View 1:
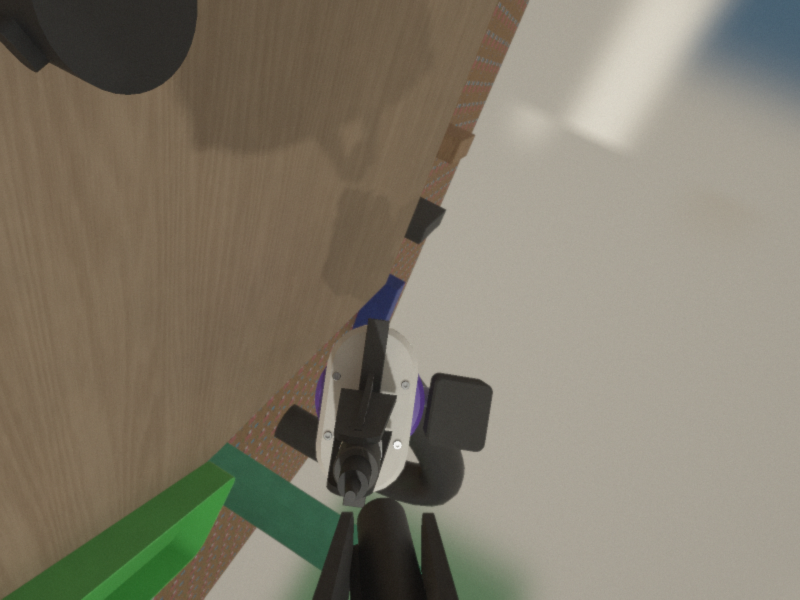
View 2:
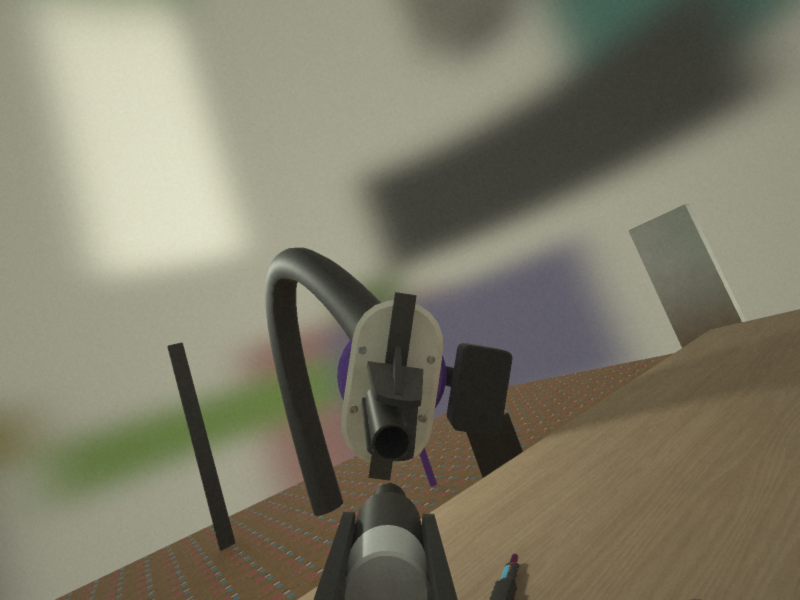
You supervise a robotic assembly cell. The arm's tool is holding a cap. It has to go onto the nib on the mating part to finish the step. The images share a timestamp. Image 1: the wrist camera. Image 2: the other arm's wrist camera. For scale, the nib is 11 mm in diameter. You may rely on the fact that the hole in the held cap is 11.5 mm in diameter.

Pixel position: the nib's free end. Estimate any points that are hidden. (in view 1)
(350, 496)

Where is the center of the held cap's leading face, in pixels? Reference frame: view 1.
(381, 519)

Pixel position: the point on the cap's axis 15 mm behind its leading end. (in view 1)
(388, 560)

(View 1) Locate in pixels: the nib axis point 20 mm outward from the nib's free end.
(342, 531)

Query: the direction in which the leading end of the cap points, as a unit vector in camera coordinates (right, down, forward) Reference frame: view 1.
[-0.15, -0.12, 0.98]

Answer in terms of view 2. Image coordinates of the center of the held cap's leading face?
(392, 442)

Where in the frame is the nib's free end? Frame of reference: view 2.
(389, 487)

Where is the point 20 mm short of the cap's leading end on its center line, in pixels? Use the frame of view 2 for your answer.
(385, 417)

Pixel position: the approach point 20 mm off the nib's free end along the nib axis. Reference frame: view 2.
(390, 463)

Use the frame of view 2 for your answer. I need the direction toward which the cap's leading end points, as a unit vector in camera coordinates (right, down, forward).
[0.14, 0.14, -0.98]

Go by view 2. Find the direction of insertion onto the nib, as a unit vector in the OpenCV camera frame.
[0.01, -0.02, -1.00]

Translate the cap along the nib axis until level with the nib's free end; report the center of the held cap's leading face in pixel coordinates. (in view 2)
(391, 455)

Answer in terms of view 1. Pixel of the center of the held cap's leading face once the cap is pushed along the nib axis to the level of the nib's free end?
(382, 499)

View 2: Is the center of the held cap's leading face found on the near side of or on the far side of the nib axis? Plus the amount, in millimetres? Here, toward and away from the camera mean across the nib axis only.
Near side, 10 mm

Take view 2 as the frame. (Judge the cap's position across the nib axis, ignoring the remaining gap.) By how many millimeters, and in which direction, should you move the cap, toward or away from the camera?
10 mm away from the camera

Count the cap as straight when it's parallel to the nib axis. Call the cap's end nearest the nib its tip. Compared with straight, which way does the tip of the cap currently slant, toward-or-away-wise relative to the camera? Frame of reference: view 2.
Away from the camera

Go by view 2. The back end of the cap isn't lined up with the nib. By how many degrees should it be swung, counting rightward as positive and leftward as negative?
+8°

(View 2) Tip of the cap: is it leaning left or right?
Right.

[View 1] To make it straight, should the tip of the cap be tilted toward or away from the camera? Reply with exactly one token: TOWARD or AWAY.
AWAY
